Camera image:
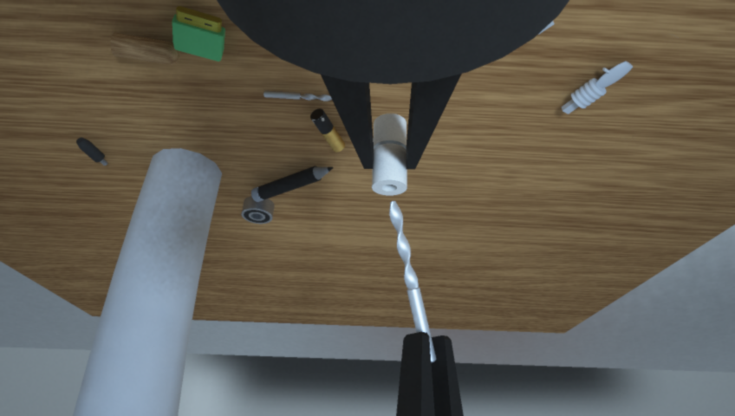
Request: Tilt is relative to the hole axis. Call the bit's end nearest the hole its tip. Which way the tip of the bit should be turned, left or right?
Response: It should be turned to the right.
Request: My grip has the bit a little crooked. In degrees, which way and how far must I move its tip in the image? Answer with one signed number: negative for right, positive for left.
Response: -13°
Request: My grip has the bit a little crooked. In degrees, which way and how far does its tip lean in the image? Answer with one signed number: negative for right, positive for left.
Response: 13°
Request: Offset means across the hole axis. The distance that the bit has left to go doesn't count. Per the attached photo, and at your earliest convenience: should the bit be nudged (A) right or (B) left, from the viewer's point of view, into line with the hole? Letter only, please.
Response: B
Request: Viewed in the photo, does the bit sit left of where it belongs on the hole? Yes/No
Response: No
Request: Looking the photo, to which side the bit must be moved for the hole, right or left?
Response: Left
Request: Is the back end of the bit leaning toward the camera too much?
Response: No
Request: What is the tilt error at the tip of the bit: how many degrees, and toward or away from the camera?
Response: 18° toward the camera
